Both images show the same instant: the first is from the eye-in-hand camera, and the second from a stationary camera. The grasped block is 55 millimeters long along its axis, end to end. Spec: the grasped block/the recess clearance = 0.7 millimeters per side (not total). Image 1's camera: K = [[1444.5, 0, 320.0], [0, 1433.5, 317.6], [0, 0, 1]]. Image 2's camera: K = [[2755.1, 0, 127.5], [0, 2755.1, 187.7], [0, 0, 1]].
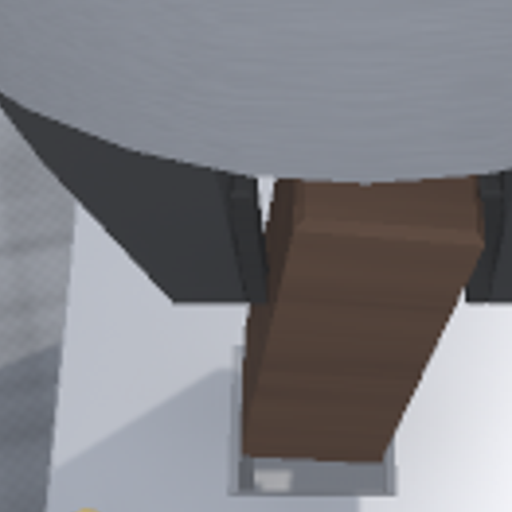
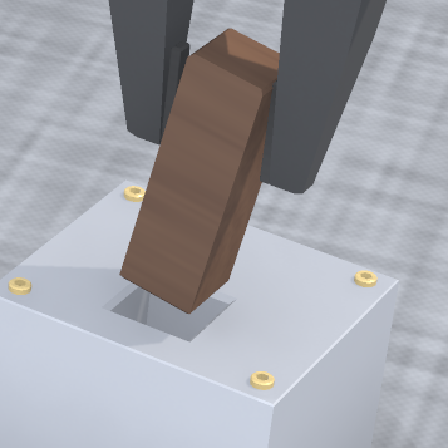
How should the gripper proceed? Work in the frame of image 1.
Tilt the grasped block's tail end 10° left, pivoting on its tip. Move the grasped block 0.06 cm closer to the camera. Then push it straight in.
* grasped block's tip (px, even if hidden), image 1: (310,399)
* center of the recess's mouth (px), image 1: (312,418)
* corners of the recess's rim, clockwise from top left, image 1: (242,353), (384,352), (386,487), (237,487)
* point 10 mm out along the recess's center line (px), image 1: (309,387)
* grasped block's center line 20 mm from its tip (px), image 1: (333,326)
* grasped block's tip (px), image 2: (173,280)
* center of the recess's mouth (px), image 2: (169,303)
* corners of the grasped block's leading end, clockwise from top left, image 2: (124,278), (160,249), (222,283), (187,313)
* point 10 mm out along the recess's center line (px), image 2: (174,262)
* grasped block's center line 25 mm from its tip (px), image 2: (205,183)
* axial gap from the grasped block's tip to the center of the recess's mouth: 0.51 cm
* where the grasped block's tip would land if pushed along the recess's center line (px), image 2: (170,301)
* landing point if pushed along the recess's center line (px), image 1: (311,414)
